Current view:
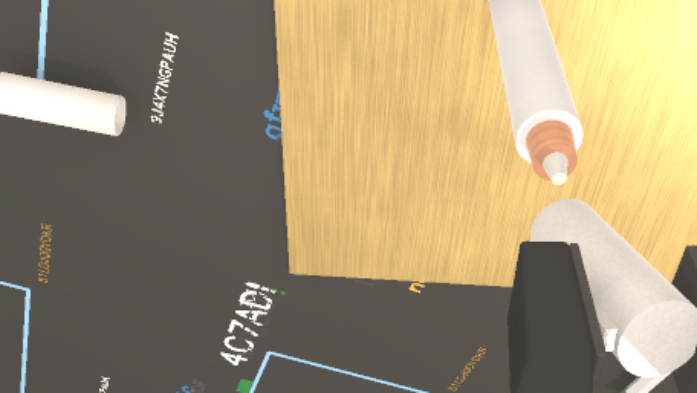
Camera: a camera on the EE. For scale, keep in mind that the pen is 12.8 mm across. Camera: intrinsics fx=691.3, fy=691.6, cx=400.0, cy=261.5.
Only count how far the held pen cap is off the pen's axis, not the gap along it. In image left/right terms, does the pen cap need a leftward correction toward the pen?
No
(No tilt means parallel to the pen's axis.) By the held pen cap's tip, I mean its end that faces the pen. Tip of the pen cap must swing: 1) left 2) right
2
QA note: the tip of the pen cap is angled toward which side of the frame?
Left
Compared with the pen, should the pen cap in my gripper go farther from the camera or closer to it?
It should go closer to the camera.
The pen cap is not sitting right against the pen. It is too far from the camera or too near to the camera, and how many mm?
Too far from the camera, by 3.9 mm.
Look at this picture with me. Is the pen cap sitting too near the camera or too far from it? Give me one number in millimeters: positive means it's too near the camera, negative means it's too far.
-3.9 mm
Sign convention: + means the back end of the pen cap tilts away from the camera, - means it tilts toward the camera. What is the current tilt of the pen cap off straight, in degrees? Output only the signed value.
-11
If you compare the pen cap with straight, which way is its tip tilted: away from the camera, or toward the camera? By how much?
Away from the camera, 11 degrees
